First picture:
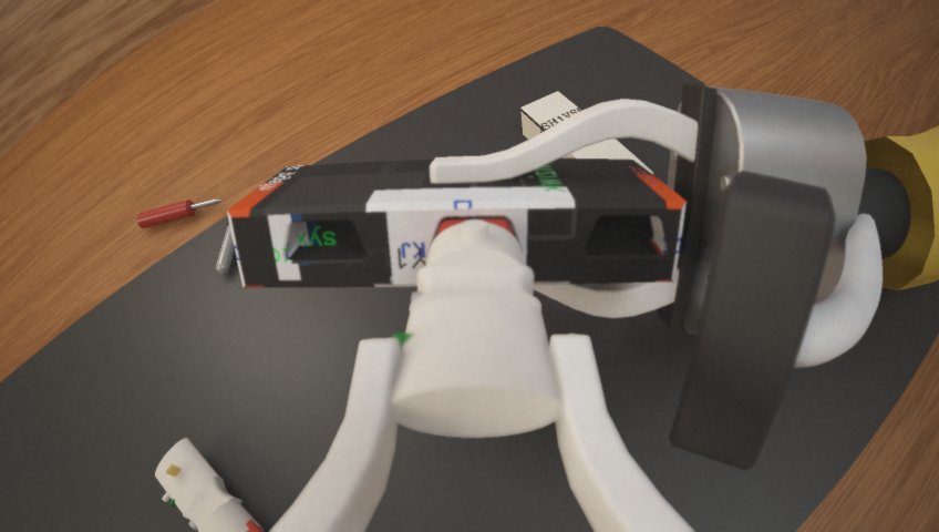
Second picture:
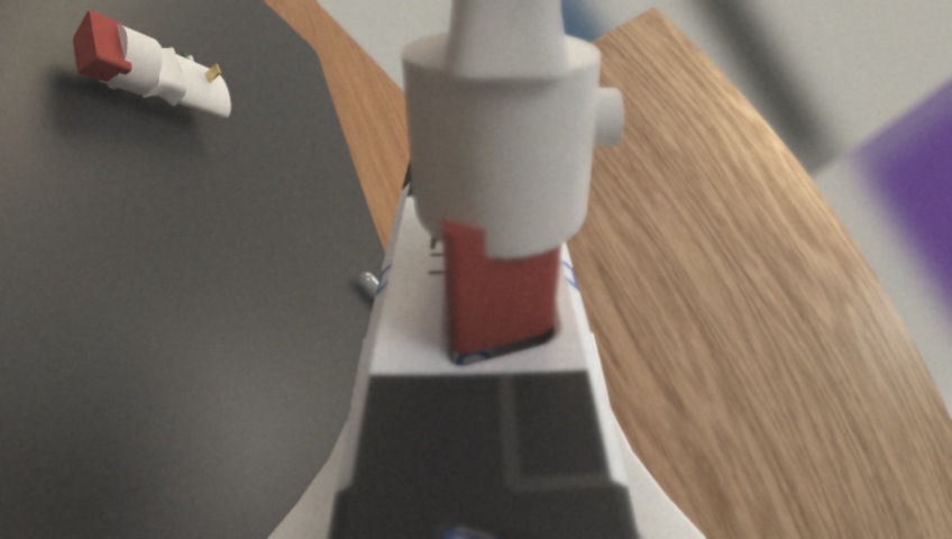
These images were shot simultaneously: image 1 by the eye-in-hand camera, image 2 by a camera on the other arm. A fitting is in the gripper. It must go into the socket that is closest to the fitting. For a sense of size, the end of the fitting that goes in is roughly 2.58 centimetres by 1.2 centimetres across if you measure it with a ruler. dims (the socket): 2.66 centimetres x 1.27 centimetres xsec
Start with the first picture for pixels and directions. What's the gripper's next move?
It's lined up and straight, so push it straight in.
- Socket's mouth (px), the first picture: (475, 238)
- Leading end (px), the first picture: (475, 238)
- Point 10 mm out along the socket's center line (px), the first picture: (475, 252)
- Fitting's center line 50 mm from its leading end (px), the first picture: (475, 331)
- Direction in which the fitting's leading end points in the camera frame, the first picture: [0.01, -0.42, 0.91]
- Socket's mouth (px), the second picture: (498, 286)
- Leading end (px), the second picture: (499, 285)
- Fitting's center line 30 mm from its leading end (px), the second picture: (500, 46)
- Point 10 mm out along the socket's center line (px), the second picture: (499, 218)
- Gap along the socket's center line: 0.2 mm
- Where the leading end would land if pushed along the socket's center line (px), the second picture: (499, 286)
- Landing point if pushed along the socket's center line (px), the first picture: (475, 238)
